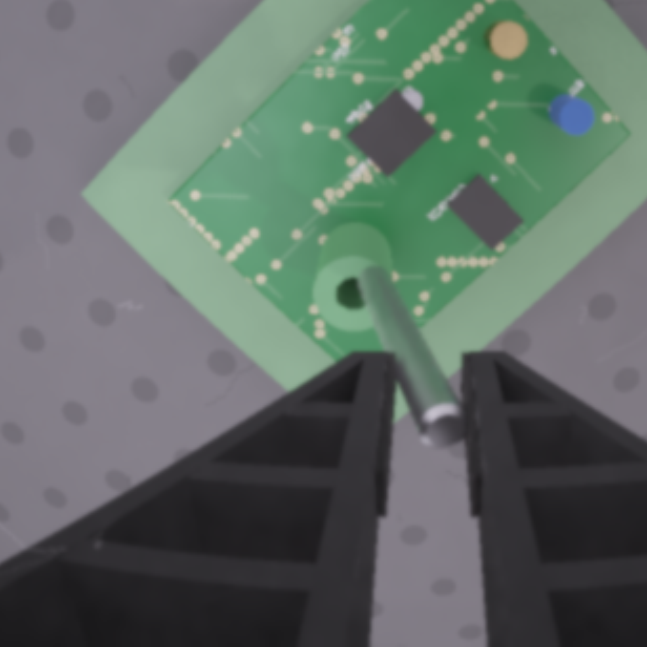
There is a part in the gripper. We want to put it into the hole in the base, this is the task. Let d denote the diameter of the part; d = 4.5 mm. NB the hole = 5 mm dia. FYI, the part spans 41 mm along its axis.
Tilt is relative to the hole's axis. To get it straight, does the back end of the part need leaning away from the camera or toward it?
Away from the camera
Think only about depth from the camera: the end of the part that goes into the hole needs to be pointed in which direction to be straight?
Toward the camera
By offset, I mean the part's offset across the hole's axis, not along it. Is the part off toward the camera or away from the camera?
toward the camera
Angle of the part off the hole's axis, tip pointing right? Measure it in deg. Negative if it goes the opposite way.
-8
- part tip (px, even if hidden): (373, 279)
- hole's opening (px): (353, 294)
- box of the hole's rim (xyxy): [335, 278, 371, 310]
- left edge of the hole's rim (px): (335, 293)
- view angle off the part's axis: 20°
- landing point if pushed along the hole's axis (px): (373, 274)
